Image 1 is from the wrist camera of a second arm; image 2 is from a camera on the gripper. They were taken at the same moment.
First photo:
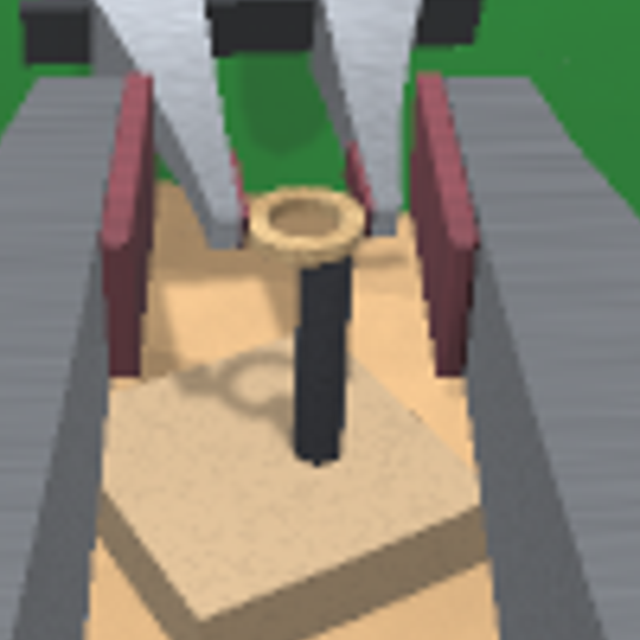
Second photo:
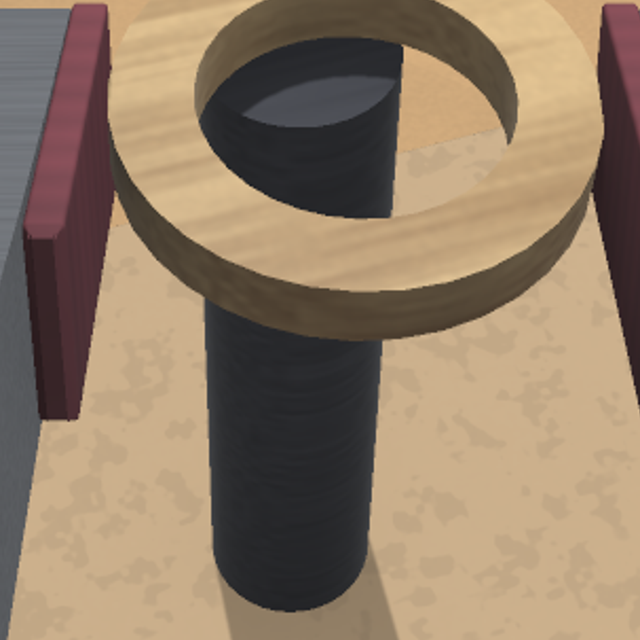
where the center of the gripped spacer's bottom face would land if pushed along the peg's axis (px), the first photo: (304, 239)
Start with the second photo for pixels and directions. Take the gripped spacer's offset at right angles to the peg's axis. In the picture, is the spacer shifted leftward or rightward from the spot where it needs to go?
It's shifted rightward.
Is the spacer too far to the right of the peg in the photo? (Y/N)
Y
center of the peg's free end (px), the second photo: (299, 50)
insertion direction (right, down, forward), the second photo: [-0.02, 0.69, 0.72]
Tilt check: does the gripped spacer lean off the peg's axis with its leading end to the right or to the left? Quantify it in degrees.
1.3° left
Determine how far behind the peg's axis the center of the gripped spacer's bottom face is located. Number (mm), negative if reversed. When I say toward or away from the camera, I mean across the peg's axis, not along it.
-9.2
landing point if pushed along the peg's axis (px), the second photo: (351, 165)
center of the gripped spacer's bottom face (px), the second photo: (351, 148)
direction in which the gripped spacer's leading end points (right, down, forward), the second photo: [-0.04, 0.69, 0.72]
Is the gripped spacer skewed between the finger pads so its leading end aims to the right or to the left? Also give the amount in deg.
2.4° left
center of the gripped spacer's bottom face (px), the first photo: (305, 233)
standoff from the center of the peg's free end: 1.5 mm
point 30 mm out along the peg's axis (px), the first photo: (331, 142)
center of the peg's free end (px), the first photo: (326, 259)
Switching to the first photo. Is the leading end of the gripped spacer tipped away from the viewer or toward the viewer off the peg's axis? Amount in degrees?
0.3° away
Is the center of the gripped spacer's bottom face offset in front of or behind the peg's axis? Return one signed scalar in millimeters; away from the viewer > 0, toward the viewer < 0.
+8.3
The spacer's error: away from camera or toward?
Away from the camera.
